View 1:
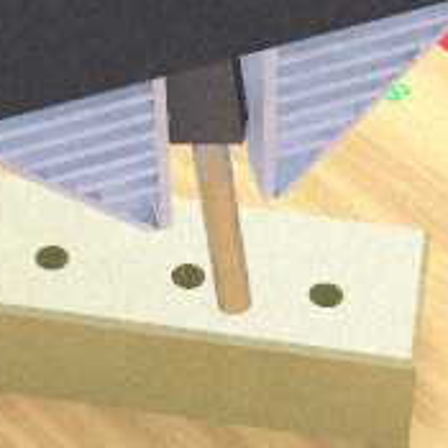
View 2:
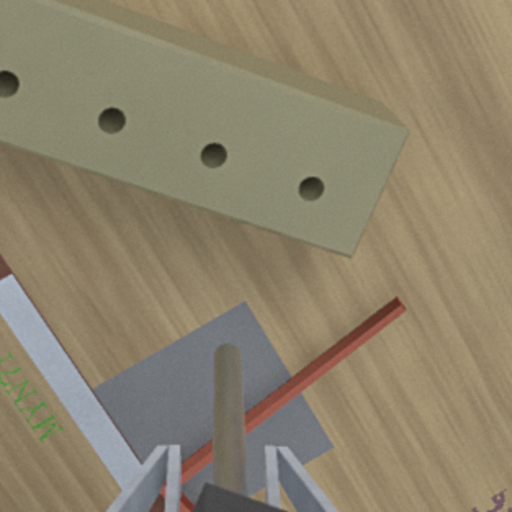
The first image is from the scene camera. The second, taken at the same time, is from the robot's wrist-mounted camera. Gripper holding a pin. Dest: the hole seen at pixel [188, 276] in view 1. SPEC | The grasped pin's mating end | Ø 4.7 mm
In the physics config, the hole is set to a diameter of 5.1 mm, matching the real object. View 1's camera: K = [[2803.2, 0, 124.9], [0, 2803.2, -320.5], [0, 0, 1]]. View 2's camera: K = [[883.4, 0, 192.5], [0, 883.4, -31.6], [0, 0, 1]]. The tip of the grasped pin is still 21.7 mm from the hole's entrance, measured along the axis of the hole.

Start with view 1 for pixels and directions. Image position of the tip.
[234, 301]
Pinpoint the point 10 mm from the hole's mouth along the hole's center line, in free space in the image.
[190, 226]
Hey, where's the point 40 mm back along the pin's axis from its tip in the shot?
[200, 87]
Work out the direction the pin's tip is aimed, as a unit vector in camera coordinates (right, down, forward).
[0.13, 0.80, 0.58]
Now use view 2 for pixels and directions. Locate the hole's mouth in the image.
[213, 155]
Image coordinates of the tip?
[227, 356]
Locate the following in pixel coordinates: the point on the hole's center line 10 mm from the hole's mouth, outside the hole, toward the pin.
[222, 177]
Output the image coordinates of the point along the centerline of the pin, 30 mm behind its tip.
[230, 497]
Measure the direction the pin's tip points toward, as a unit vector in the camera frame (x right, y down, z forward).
[0.03, -0.20, 0.98]
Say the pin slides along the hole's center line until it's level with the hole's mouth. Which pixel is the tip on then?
[209, 286]
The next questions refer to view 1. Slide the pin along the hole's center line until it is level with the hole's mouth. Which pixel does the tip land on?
[228, 413]
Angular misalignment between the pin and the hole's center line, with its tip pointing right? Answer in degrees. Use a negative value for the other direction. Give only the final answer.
+8.3
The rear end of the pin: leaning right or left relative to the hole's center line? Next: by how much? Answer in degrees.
Left, 8.3°
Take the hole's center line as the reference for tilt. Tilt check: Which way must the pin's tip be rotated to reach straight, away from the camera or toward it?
The tip must be rotated 3.1° toward the camera.
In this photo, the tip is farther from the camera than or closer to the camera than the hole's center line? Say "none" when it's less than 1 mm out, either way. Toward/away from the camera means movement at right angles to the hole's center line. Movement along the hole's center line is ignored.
Closer
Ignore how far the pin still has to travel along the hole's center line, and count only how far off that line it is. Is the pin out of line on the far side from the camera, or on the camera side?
On the camera side, 25.7 mm.
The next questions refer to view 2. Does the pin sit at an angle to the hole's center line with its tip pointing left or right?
Right
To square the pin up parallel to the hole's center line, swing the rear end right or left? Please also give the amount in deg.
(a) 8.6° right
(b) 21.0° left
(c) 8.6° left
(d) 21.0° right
a
